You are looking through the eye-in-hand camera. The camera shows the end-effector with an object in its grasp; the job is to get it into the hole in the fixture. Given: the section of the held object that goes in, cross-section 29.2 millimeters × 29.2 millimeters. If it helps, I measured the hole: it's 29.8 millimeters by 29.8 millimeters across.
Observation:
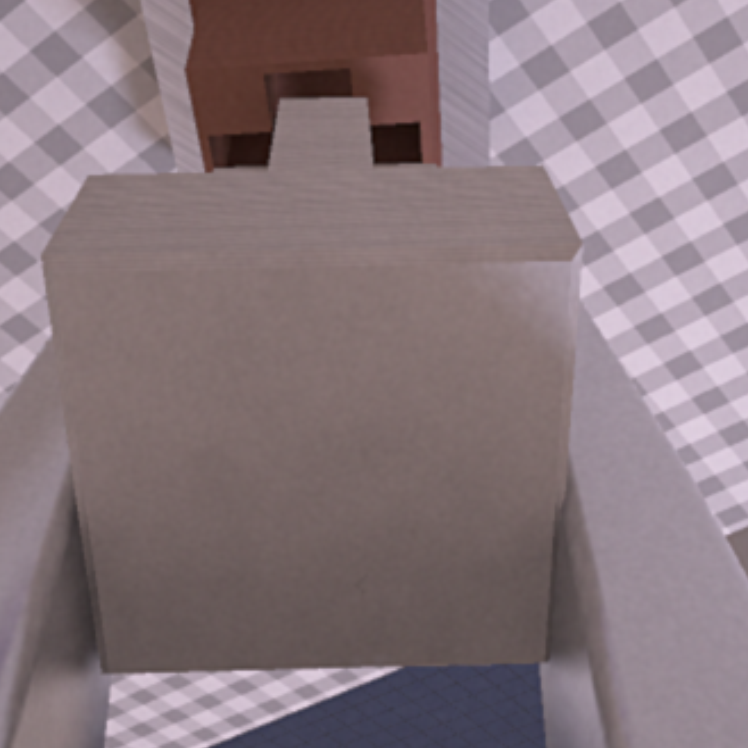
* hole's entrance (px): [318, 164]
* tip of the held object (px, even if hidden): [326, 204]
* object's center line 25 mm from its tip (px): [325, 278]
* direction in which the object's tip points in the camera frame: [-0.02, -0.43, 0.90]
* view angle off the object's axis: 19.9 degrees
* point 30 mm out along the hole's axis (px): [310, 300]
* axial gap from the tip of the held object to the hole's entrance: 11.8 mm
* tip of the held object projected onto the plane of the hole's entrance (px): [328, 155]

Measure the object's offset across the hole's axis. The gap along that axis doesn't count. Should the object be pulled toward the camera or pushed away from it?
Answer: pushed

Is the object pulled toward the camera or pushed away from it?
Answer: pulled

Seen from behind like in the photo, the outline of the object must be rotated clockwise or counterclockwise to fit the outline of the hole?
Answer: counterclockwise

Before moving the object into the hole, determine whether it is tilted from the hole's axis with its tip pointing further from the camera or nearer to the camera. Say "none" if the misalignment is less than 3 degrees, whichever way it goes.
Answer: further

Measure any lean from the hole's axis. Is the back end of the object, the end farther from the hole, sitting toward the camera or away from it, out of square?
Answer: Toward the camera
